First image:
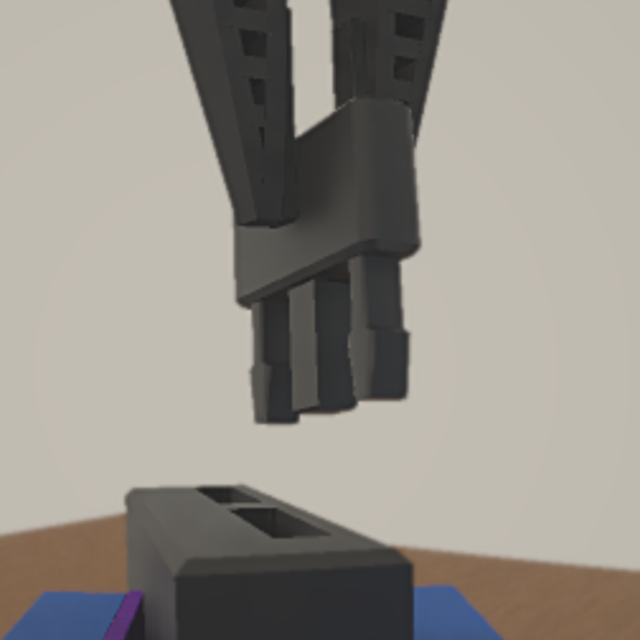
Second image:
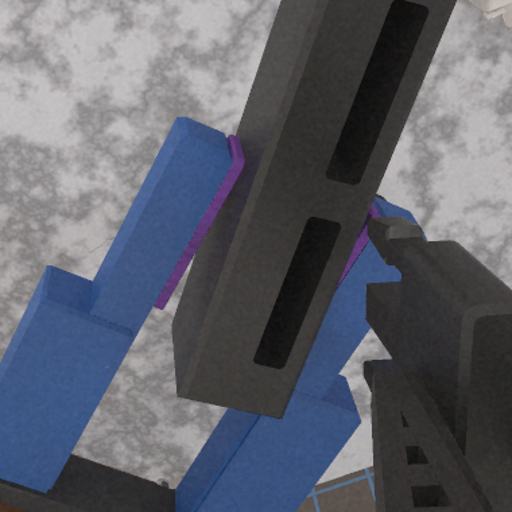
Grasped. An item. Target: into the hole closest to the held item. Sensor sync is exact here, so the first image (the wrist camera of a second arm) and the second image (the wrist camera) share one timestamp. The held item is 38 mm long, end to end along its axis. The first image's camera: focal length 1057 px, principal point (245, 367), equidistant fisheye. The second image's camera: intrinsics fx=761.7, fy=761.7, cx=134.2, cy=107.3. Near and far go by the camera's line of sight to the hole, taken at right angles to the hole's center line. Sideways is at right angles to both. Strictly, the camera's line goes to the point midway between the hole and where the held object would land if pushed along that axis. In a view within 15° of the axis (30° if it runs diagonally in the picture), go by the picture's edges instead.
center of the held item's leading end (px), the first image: (325, 412)
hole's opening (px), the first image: (273, 520)
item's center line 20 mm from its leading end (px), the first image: (319, 267)
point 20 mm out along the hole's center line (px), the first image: (270, 356)
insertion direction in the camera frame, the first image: [0.02, 1.00, -0.04]
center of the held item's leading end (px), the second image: (382, 298)
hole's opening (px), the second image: (295, 295)
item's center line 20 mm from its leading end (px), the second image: (431, 363)
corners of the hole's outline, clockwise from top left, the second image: (309, 215), (343, 223), (283, 370), (251, 363)
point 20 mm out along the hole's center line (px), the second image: (319, 364)
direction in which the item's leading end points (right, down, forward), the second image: [-0.05, -0.23, 0.97]
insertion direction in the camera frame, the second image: [0.00, -0.34, 0.94]
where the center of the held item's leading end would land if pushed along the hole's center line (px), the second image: (361, 259)
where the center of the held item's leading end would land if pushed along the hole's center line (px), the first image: (327, 509)

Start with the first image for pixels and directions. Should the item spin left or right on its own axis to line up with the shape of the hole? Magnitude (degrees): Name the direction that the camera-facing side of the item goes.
left, 17 degrees

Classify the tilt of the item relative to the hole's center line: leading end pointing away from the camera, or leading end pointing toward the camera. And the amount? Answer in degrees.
toward, 7 degrees

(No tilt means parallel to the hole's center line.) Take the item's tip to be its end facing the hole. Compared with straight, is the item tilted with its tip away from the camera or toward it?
It's tilted with its tip toward the camera.

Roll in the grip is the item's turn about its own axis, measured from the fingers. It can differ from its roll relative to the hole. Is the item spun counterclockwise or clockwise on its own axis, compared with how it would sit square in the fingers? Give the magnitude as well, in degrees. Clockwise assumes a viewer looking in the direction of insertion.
0 degrees

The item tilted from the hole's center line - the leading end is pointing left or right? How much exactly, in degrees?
right, 1 degree

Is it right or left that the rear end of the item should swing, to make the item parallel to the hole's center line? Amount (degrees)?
right, 1 degree

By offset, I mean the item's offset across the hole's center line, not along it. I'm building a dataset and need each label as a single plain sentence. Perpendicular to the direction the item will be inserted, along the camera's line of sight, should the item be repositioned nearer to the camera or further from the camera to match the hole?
It should be repositioned nearer to the camera.

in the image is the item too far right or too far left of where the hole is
too far right

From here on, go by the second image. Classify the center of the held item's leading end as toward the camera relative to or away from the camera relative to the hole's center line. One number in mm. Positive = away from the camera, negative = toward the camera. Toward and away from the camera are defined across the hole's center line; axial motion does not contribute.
-2.4

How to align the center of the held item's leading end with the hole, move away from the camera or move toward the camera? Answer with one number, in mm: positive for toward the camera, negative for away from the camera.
-2.4

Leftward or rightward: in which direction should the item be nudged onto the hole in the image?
Leftward

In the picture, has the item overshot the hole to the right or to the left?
It has overshot to the right.
